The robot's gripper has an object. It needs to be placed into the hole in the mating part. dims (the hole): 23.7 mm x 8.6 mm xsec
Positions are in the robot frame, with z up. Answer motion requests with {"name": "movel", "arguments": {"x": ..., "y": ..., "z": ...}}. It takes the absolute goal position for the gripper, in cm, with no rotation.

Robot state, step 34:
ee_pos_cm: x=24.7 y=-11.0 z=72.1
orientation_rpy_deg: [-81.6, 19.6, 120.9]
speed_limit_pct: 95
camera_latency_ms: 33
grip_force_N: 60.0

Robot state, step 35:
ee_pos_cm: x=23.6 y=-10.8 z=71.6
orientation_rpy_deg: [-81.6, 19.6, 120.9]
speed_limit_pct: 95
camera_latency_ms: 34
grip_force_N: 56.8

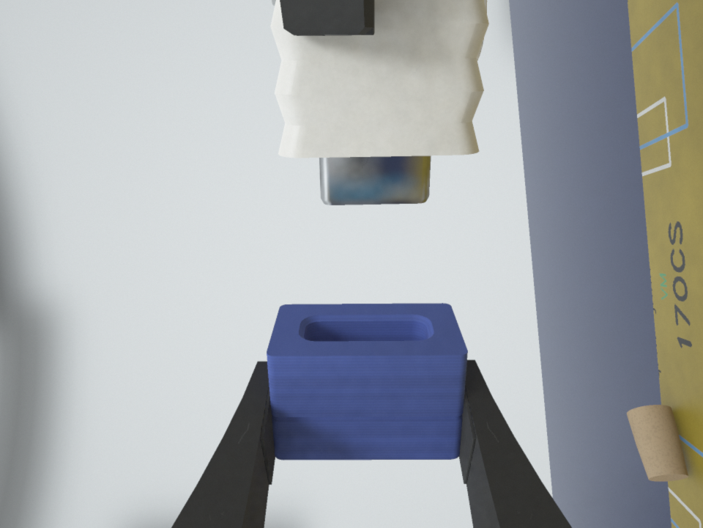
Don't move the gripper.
{"name": "movel", "arguments": {"x": 23.6, "y": -10.8, "z": 71.6}}

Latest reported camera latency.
34 ms
